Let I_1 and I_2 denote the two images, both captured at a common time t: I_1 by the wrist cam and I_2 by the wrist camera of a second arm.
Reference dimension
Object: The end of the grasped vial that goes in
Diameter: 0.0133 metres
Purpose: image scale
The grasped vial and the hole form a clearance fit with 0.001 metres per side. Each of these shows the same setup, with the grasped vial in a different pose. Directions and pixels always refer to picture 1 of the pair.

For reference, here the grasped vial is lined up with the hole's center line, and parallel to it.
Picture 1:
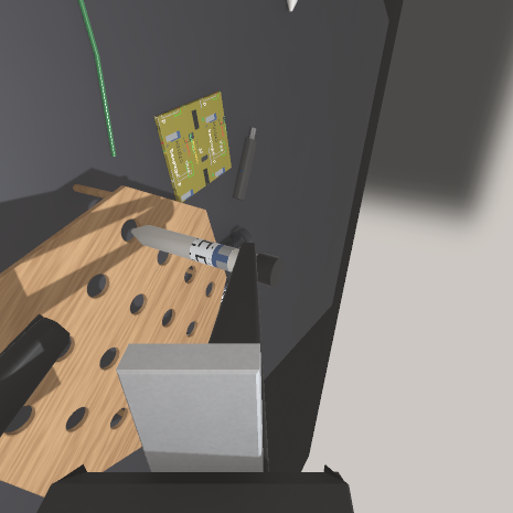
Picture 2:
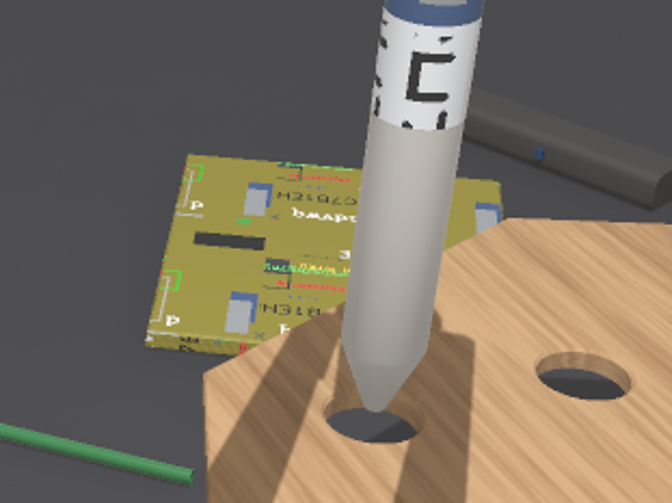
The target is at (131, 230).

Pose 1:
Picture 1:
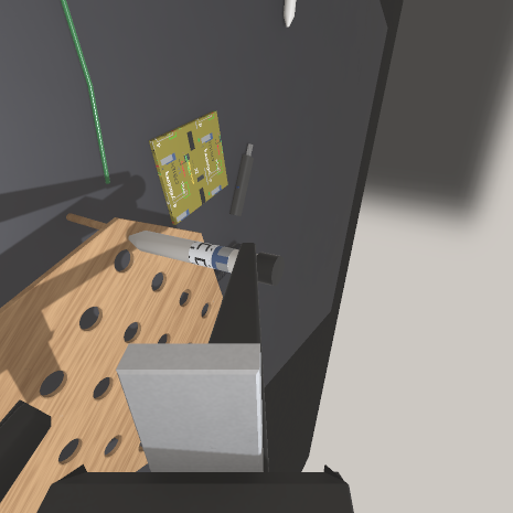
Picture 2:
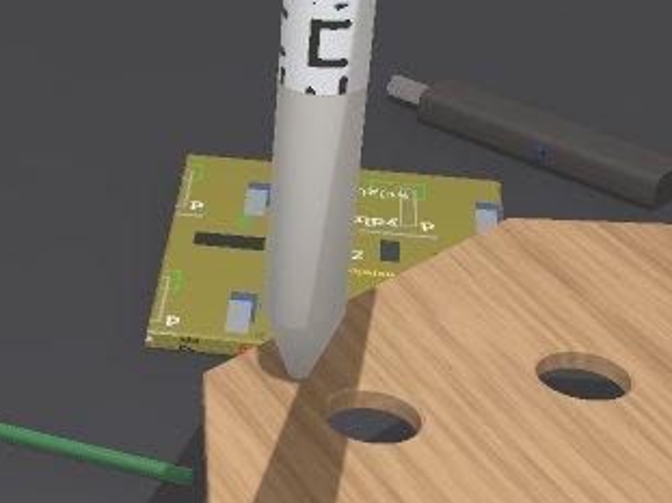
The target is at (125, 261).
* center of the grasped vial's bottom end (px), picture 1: (130, 237)
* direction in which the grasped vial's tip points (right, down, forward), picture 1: [-0.91, -0.18, 0.38]

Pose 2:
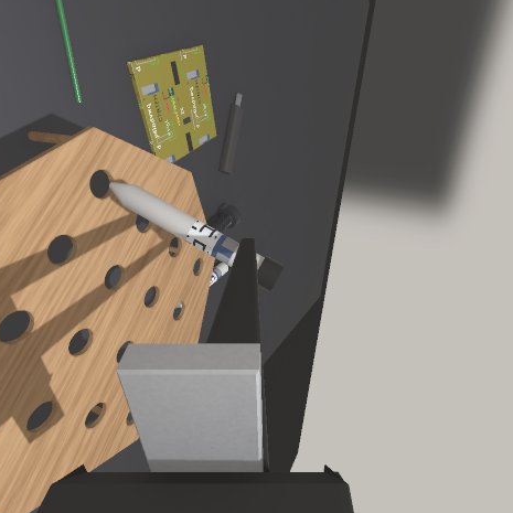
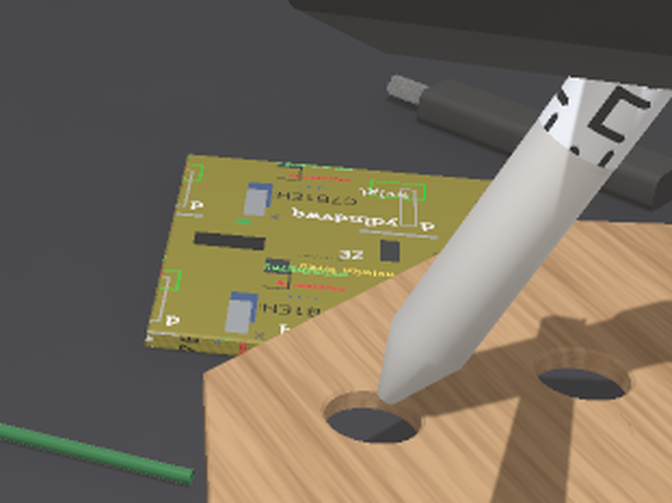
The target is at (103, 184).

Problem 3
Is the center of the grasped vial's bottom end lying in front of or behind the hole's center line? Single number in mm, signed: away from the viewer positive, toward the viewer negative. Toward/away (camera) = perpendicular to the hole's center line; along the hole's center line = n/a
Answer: 4.4
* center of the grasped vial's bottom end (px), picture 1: (111, 184)
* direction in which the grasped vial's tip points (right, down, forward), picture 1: [-0.87, -0.49, 0.02]

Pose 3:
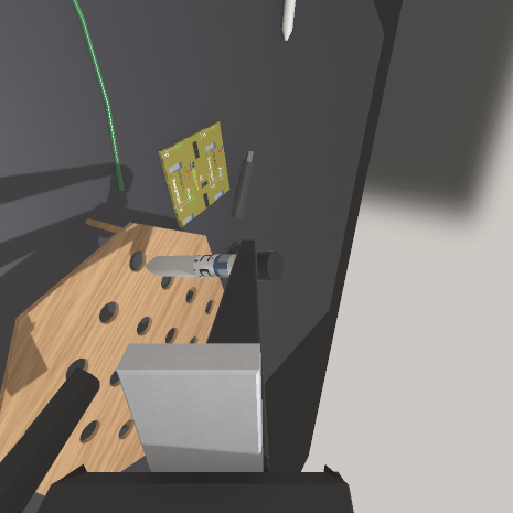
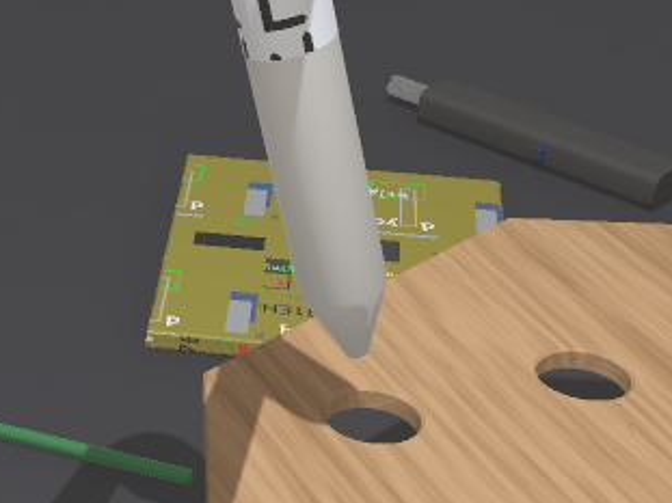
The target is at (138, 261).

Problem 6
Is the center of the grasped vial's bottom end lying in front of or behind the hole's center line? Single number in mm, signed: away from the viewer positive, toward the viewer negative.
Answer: -6.1
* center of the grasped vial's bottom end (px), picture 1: (147, 266)
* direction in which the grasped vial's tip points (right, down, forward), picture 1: [-0.84, 0.03, 0.54]

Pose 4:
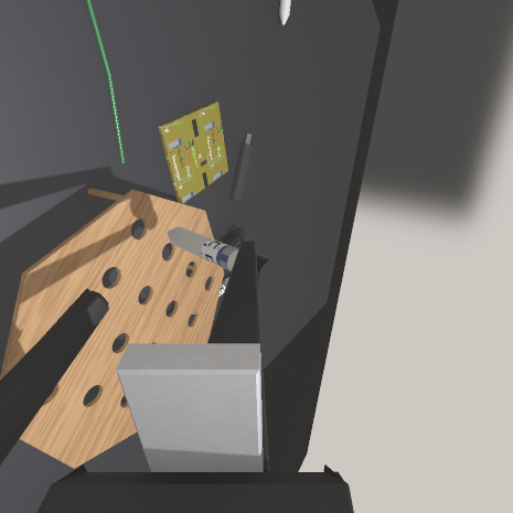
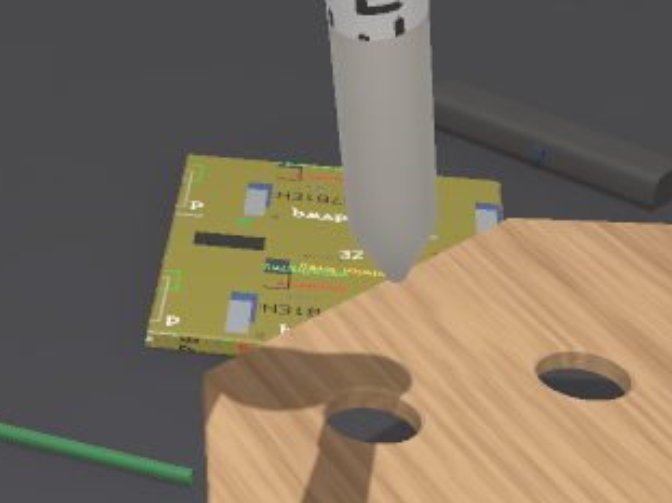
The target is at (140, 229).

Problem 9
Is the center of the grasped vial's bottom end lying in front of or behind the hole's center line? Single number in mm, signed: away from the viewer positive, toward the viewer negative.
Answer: 4.5
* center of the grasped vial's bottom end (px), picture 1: (169, 232)
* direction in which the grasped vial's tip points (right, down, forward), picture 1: [-0.70, -0.24, 0.67]
